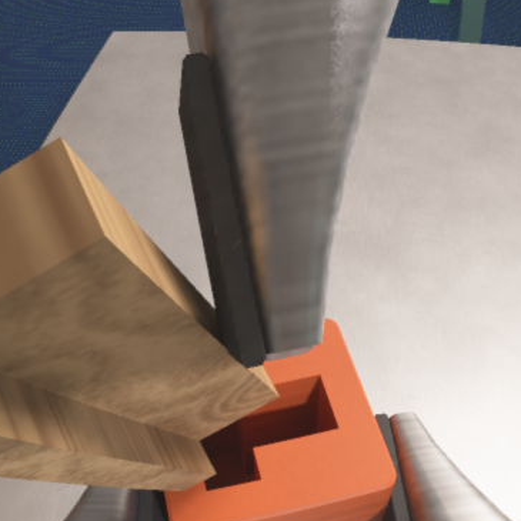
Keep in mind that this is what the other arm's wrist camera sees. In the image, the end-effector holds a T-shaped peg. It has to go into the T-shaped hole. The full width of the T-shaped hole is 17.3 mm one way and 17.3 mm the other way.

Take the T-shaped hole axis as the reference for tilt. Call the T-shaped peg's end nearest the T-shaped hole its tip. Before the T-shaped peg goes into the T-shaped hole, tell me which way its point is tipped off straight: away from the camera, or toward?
Away
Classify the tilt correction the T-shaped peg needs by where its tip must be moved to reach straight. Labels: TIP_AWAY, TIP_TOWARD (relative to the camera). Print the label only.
TIP_TOWARD
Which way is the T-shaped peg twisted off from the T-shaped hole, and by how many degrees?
Counterclockwise, 12°
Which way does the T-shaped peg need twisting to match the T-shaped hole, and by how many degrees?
Clockwise, 12°
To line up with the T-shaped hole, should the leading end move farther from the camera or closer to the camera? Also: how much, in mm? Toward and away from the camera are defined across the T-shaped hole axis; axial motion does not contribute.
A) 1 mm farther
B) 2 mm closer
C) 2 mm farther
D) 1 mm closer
A
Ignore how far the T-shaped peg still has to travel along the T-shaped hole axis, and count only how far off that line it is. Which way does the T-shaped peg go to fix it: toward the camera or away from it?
Away from the camera, 1 mm.
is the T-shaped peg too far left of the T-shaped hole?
yes
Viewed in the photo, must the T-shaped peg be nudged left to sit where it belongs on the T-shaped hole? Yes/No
No
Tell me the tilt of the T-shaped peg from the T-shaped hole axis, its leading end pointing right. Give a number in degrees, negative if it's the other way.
11
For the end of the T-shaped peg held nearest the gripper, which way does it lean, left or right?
left
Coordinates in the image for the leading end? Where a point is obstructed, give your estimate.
(210, 404)
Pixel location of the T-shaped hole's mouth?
(262, 415)
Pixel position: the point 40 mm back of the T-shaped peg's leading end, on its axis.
(61, 323)
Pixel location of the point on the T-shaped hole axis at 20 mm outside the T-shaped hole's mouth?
(257, 314)
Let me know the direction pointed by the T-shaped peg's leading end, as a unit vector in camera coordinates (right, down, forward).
[0.20, 0.39, 0.90]
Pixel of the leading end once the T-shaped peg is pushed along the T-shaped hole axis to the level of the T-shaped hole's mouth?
(213, 425)
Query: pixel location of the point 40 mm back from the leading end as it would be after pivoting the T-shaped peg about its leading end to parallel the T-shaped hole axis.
(170, 121)
